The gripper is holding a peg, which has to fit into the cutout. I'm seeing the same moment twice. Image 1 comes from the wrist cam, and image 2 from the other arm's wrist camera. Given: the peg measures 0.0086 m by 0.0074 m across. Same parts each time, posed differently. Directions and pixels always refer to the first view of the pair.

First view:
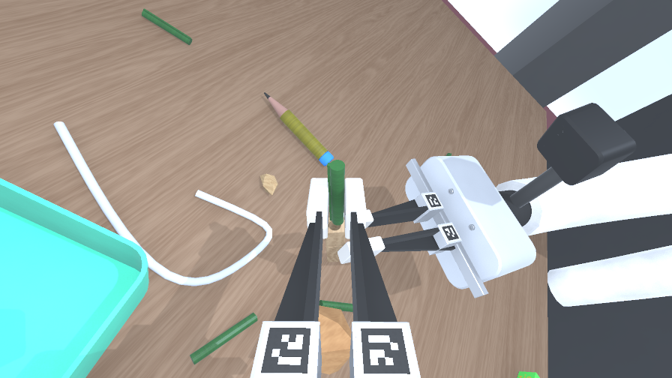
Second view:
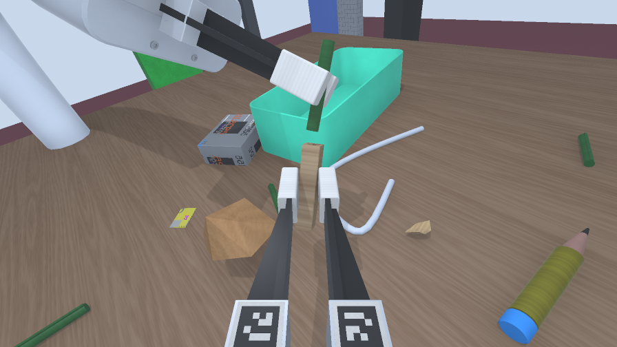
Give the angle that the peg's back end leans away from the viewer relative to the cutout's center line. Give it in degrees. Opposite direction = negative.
5
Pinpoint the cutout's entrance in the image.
[334, 224]
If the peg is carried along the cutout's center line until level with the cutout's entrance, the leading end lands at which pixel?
[337, 226]
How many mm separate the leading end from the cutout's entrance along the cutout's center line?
8.2 mm

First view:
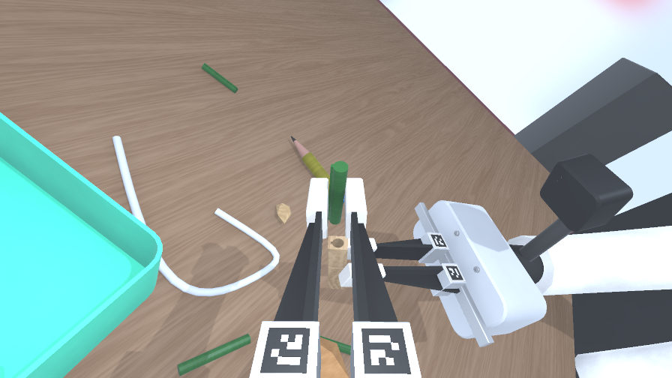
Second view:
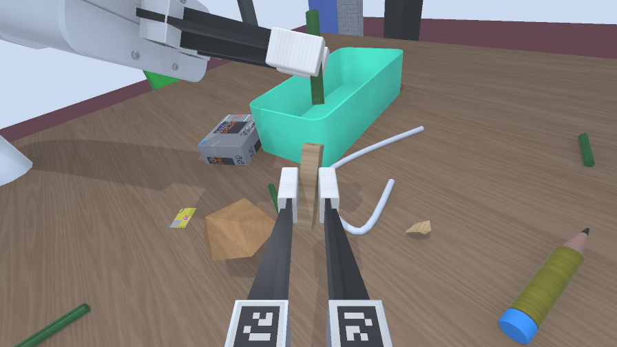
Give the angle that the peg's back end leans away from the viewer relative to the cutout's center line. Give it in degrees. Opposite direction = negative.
-10
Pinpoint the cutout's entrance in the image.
[338, 242]
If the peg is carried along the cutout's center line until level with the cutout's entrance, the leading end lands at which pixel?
[334, 242]
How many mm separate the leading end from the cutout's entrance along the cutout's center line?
23.6 mm

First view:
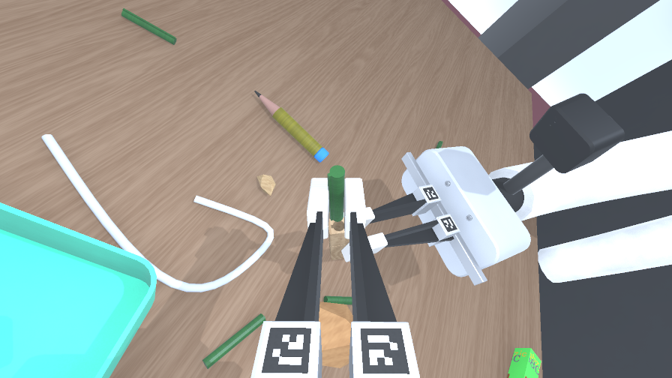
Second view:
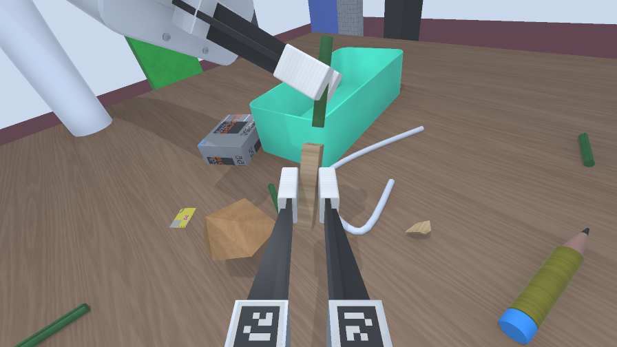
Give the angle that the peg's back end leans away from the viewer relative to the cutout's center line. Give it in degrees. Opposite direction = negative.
0
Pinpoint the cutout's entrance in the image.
[338, 225]
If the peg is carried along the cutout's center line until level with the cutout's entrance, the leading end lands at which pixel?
[337, 223]
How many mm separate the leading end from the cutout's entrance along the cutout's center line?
10.5 mm
